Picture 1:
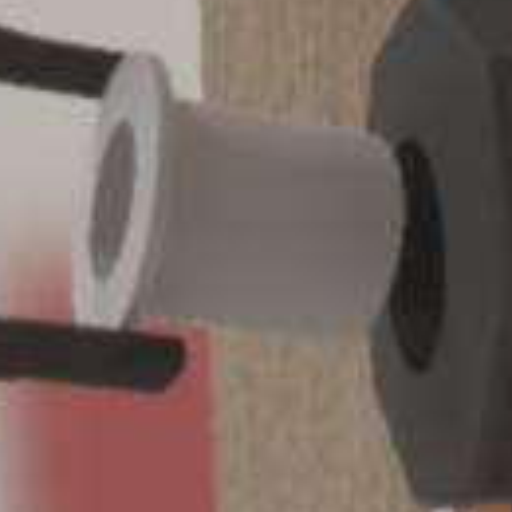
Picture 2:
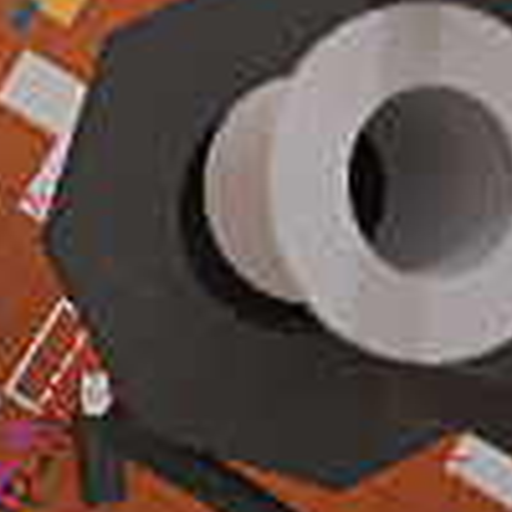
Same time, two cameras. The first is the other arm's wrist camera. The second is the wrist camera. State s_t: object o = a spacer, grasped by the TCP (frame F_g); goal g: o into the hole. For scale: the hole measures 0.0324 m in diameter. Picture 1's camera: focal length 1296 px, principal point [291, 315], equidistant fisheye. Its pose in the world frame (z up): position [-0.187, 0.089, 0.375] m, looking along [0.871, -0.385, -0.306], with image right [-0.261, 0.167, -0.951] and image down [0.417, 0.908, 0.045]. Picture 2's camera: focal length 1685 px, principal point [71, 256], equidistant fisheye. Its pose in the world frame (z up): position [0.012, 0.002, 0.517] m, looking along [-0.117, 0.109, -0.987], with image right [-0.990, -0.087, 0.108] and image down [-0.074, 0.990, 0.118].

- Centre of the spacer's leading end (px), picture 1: [353, 238]
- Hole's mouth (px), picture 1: [411, 255]
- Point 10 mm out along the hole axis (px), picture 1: [339, 258]
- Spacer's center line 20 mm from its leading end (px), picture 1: [214, 216]
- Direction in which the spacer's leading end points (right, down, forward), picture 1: [0.92, 0.12, 0.38]
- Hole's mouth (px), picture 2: [302, 211]
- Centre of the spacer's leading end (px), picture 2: [311, 188]
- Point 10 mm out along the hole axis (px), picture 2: [312, 213]
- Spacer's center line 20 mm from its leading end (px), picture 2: [380, 184]
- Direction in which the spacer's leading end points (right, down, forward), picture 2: [-0.26, -0.02, 0.97]
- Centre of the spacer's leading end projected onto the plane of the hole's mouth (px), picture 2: [304, 187]
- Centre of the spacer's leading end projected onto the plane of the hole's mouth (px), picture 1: [408, 236]

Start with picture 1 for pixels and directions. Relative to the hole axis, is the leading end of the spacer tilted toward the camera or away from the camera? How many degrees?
12.9° away

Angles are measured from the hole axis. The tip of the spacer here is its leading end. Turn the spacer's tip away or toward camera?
toward
